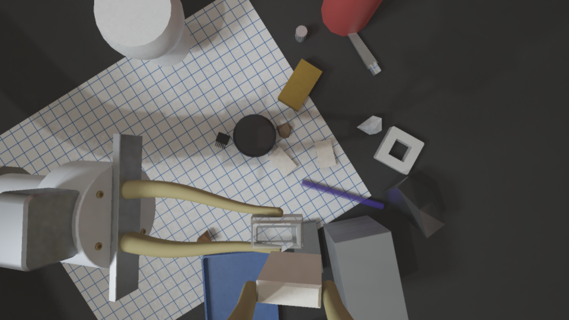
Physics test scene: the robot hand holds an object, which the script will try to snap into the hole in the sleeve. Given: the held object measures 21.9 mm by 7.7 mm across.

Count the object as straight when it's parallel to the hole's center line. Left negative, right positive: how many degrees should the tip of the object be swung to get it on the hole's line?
-5°

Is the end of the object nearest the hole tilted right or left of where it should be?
right

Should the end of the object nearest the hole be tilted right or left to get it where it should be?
left

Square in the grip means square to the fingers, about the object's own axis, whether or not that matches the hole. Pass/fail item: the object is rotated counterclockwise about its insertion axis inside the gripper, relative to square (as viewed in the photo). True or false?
False

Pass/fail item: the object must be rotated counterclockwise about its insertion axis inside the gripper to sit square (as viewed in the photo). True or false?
True

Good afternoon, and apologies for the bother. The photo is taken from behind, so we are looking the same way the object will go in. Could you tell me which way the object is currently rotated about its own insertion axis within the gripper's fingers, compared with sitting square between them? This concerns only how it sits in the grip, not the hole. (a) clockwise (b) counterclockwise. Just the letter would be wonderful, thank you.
a

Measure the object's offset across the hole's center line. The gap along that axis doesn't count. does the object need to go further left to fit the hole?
yes

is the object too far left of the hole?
no

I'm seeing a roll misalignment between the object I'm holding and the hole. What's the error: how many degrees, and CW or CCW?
3° CW

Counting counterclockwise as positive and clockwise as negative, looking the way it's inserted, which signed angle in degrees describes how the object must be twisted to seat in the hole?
3°

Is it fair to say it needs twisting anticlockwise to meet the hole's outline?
Yes
